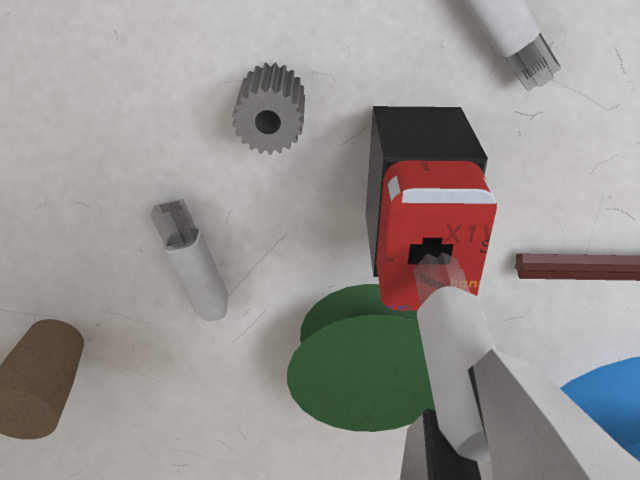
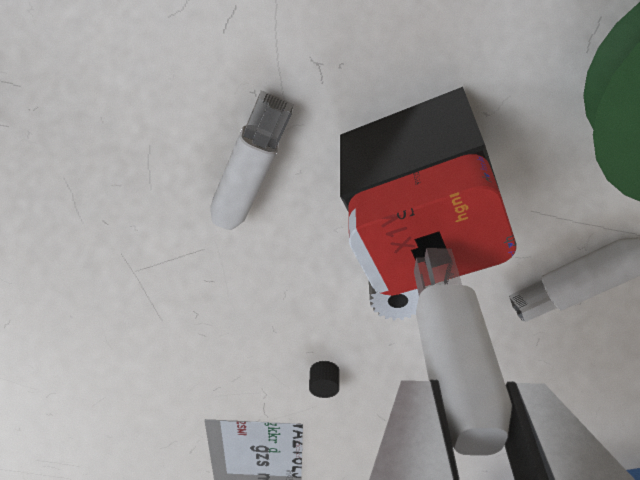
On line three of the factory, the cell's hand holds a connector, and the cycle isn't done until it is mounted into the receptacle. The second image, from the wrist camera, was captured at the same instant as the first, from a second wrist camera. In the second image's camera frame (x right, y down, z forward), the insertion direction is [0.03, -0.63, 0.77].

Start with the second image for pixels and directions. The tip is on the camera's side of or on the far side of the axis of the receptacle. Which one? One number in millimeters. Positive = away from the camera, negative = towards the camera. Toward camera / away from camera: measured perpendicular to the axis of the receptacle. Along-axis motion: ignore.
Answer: -1

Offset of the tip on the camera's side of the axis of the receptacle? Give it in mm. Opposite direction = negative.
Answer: 1

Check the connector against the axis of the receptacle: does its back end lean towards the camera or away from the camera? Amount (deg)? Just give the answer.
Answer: towards, 1 deg

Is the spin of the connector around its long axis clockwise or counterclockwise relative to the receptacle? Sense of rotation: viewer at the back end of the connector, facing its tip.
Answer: clockwise

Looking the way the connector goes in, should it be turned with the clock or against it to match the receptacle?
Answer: Against it
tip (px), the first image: [437, 268]
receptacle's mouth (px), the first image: [430, 254]
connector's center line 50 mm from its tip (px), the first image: [479, 429]
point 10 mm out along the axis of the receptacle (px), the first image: [436, 276]
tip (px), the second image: [435, 264]
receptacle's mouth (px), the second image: [433, 250]
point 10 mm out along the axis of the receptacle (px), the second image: [438, 274]
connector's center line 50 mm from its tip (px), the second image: [476, 425]
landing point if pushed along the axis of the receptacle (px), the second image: [432, 248]
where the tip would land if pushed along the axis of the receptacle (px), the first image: [433, 254]

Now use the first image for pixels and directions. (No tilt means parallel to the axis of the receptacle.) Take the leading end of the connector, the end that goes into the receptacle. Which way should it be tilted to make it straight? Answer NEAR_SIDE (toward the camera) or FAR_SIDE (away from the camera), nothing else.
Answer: FAR_SIDE

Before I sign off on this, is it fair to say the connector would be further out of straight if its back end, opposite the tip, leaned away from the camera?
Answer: Yes
